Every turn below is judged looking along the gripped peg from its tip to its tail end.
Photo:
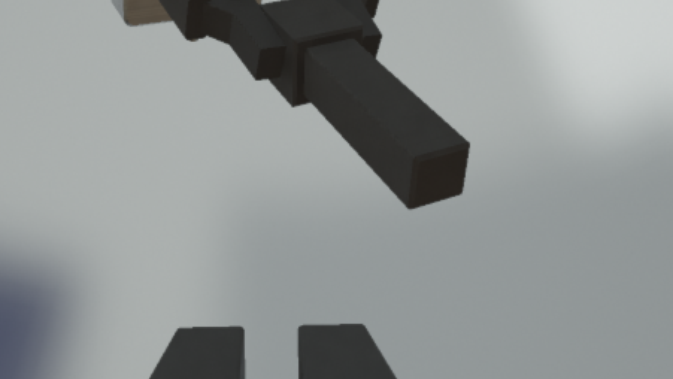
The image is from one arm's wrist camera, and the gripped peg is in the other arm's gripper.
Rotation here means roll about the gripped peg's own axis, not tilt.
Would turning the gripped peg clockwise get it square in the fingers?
Yes

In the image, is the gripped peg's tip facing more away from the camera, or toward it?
Toward
